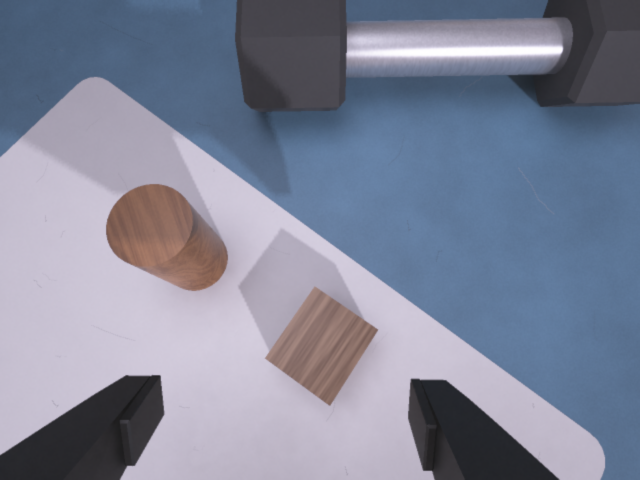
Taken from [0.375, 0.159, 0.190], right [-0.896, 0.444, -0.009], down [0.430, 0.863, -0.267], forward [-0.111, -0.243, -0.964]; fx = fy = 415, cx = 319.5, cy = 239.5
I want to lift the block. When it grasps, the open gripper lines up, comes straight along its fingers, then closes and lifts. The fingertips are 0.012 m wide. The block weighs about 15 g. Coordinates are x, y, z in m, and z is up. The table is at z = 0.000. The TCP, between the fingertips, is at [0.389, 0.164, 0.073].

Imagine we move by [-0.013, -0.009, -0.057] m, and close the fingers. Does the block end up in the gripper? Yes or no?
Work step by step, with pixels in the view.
Open fingertips: [237, 344] and [397, 346]
Their height above the table: 0.016 m
Way in: clear.
The fingers overlap it by 0.014 m from their tips.
Width at the pads: 0.041 m
Once gripped, the pads press on it about 5° from head-on.
Weight: about 15 g
Center of mass: [322, 344]
The pads can hold that.
Answer: Yes
